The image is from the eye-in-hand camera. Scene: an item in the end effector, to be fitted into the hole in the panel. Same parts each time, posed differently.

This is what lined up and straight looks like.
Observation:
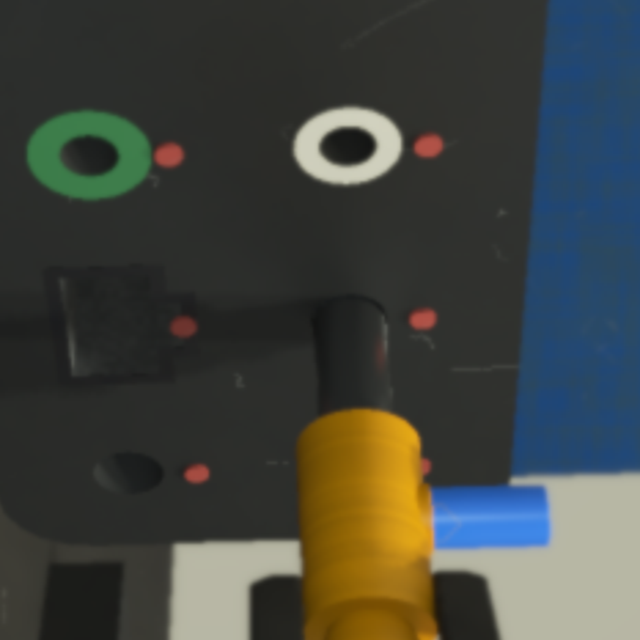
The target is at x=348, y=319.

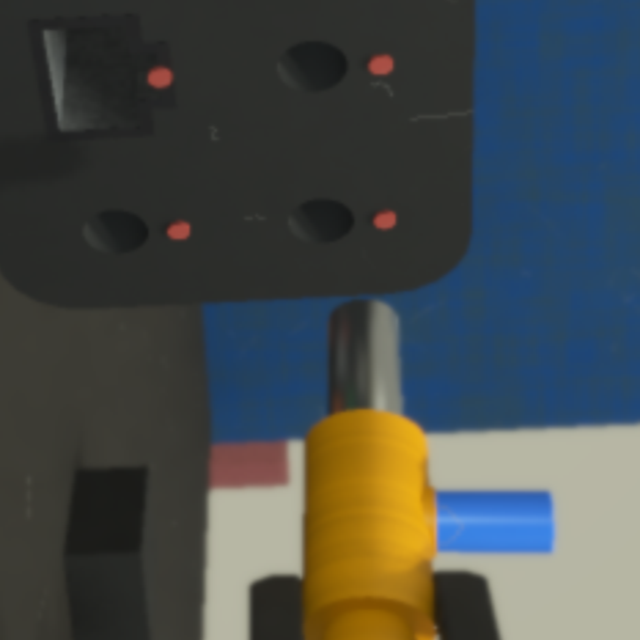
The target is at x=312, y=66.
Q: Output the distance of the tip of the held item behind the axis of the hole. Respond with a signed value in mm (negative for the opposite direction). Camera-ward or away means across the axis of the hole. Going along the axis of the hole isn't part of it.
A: +5.8
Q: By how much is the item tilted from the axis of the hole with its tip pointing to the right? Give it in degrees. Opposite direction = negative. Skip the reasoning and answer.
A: +2
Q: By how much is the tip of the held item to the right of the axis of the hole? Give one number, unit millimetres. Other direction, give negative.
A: +2.7
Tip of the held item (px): x=363, y=321
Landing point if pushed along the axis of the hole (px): x=347, y=113

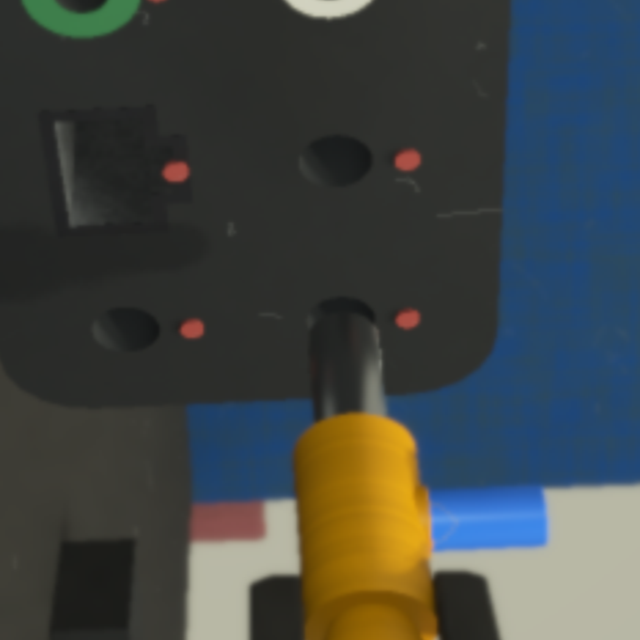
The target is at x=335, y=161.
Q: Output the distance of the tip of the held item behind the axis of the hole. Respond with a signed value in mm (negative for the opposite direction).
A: +7.3
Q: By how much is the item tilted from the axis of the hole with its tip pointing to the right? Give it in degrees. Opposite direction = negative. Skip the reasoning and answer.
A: -1
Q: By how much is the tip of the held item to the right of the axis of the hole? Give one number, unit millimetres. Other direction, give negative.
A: -0.5
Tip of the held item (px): x=342, y=335
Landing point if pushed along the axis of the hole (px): x=334, y=224

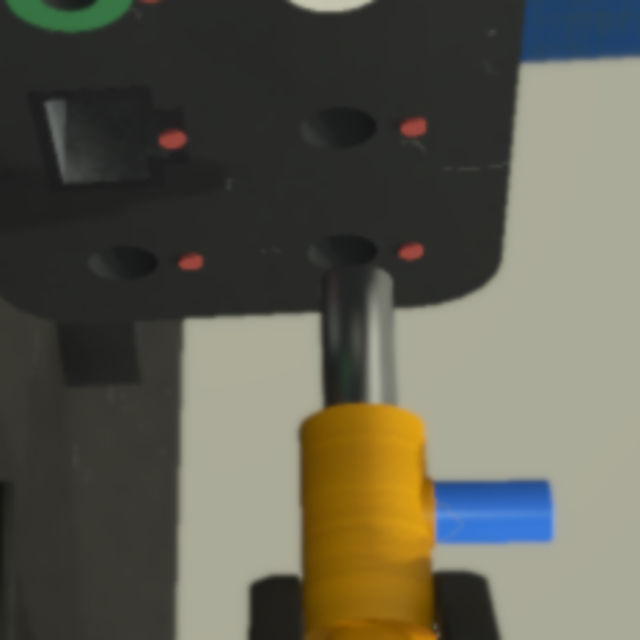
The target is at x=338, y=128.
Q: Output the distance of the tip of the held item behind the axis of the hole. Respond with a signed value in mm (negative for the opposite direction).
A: +4.4
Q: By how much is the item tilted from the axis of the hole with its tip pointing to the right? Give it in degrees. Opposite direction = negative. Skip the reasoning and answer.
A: +1
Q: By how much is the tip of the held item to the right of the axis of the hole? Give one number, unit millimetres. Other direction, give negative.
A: +0.5
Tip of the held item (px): x=355, y=280
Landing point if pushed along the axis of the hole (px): x=347, y=158

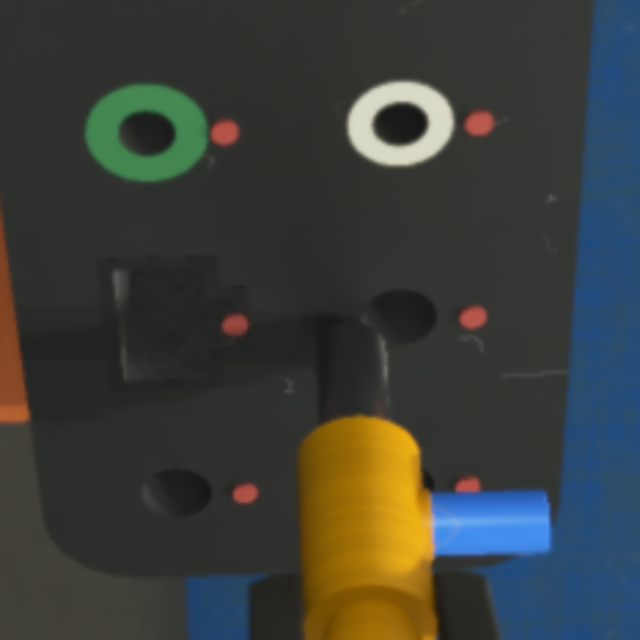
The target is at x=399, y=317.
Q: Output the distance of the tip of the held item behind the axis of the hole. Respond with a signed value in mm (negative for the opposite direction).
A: +1.8
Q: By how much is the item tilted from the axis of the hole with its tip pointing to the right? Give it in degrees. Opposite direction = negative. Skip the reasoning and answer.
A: 0
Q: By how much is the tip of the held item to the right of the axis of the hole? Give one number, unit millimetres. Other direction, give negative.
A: -4.2
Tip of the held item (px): x=349, y=346
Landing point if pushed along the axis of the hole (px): x=348, y=338

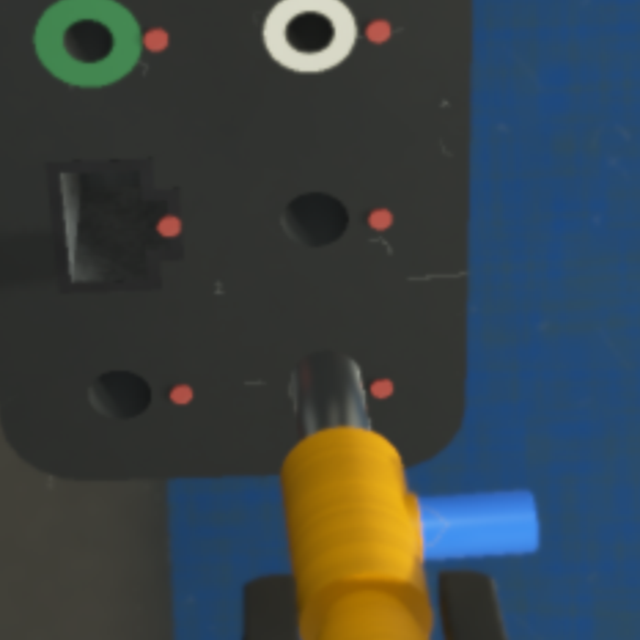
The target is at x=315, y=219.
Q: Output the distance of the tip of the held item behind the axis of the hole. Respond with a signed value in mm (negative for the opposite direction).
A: 0.0
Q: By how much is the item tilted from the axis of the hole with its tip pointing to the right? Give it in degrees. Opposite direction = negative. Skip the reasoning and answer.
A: -4
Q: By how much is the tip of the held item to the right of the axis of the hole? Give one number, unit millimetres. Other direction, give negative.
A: 0.0
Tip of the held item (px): x=325, y=377
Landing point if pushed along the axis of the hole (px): x=315, y=219

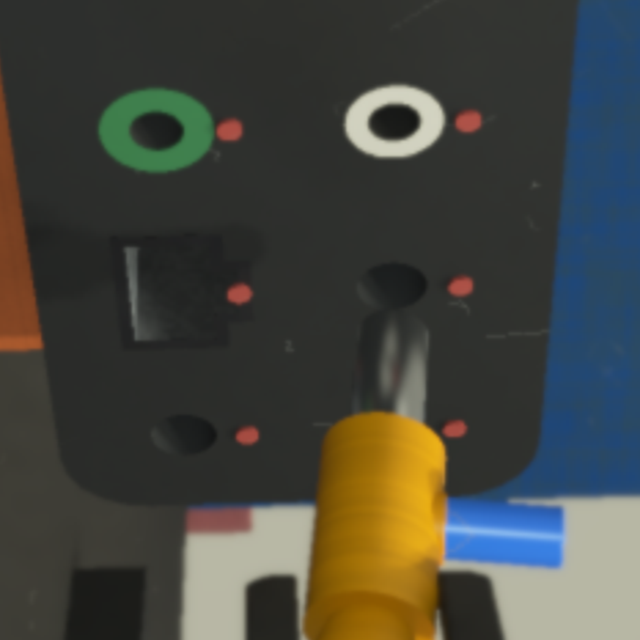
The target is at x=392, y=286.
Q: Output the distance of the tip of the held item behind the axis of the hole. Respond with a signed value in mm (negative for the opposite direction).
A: -7.0
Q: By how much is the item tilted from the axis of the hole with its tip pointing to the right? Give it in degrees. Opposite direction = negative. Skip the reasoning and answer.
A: +7
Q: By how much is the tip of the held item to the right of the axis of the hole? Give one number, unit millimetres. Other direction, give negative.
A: -0.2
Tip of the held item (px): x=393, y=332
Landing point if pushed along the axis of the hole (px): x=384, y=230

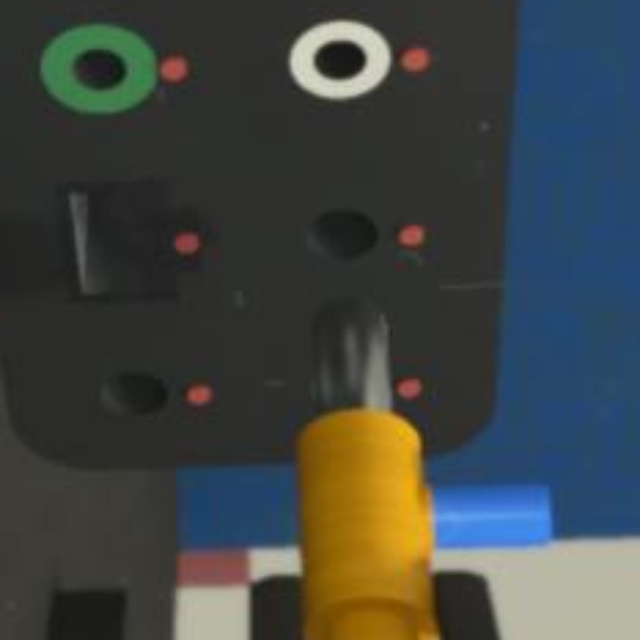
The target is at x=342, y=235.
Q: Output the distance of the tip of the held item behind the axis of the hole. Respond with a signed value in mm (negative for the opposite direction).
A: -2.6
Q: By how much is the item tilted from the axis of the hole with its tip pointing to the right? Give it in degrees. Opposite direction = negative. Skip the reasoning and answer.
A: 0
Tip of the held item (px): x=348, y=320
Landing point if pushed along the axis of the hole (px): x=341, y=213
